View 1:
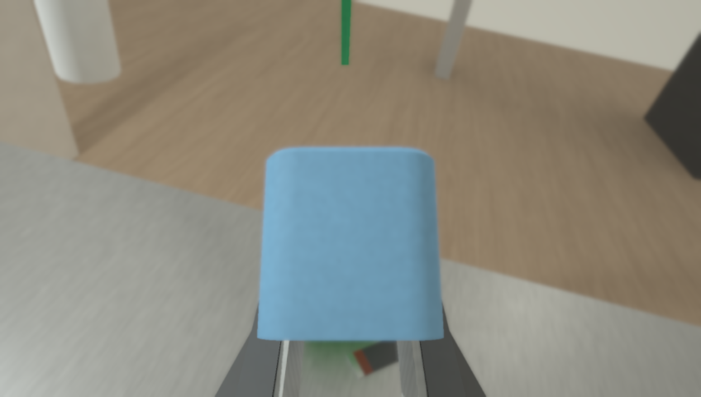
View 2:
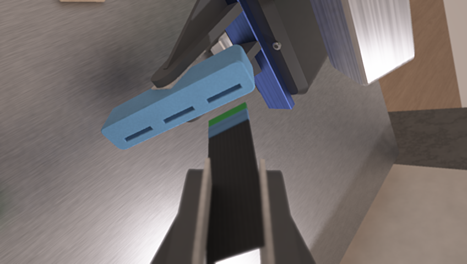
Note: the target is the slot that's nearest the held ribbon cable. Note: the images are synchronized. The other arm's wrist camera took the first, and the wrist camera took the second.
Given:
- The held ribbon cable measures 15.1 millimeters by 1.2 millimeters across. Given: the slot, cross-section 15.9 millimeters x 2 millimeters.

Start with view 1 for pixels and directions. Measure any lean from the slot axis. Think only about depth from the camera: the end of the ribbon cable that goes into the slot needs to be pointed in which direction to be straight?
Toward the camera

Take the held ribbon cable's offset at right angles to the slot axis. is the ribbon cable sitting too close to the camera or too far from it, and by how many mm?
too close to the camera, 3.4 mm

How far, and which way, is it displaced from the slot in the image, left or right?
2.1 mm right

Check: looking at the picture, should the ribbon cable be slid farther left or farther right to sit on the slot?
Farther left

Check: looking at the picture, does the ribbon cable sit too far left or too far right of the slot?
Too far right
